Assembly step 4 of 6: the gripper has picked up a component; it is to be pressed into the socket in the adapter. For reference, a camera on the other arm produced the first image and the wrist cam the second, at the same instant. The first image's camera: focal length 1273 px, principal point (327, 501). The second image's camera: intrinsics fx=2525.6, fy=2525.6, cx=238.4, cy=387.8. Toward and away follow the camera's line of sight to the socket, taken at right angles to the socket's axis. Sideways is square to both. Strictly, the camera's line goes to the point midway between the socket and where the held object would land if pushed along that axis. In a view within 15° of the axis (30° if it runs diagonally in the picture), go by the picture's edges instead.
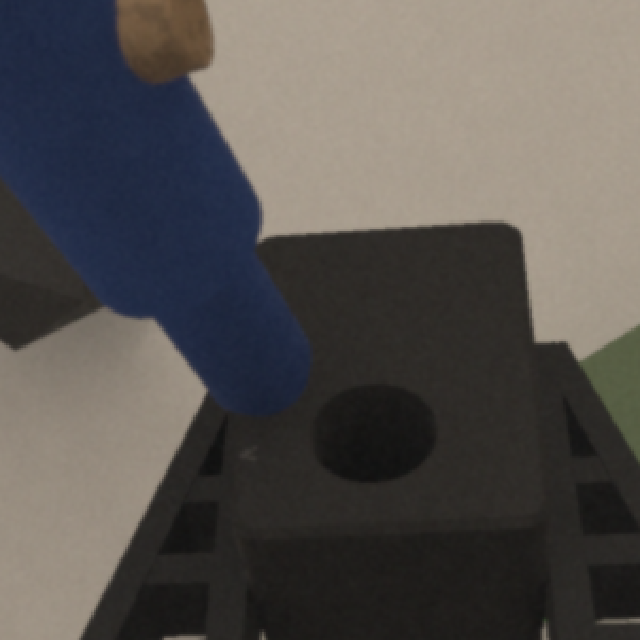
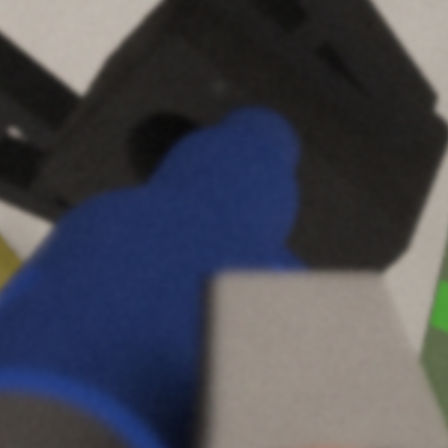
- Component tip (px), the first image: (269, 380)
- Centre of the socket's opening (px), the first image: (373, 432)
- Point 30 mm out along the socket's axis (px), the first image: (326, 12)
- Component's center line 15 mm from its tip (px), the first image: (168, 232)
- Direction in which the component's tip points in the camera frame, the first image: [0.34, 0.48, 0.81]
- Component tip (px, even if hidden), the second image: (257, 144)
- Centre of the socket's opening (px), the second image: (172, 155)
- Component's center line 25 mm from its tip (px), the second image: (200, 239)
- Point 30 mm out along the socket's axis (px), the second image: (58, 359)
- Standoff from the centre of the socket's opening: 0.8 mm
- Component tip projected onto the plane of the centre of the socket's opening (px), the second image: (260, 139)
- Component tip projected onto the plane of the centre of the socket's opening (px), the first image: (271, 389)
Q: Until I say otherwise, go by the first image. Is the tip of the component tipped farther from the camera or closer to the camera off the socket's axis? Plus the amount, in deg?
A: 3° farther
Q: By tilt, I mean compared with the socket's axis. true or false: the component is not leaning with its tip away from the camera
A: false
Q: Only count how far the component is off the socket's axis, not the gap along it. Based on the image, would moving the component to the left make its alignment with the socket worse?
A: Yes
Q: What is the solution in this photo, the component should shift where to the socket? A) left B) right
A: B
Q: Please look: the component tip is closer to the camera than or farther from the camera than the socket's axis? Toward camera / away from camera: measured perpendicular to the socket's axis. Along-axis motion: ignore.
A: Farther
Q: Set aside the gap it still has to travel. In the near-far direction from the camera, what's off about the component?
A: It's too far from the camera.
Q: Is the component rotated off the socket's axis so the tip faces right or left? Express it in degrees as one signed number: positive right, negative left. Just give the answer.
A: 15
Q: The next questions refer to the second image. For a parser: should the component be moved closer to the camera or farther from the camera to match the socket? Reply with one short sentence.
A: It should be moved farther from the camera.
